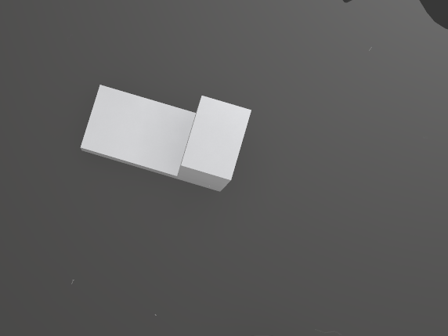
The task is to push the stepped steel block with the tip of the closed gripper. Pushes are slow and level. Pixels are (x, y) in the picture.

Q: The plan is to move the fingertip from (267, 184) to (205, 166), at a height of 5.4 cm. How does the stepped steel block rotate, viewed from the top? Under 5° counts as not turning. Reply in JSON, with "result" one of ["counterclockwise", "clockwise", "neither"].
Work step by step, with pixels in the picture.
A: In the picture, it goes mostly left.
The center of mass is at (188, 141). Projected to the push's height, it's at (191, 132).
The push's line passes below the center of mass.
Pushing left, below the center of mass, turns it clockwise.
Answer: {"result": "clockwise"}
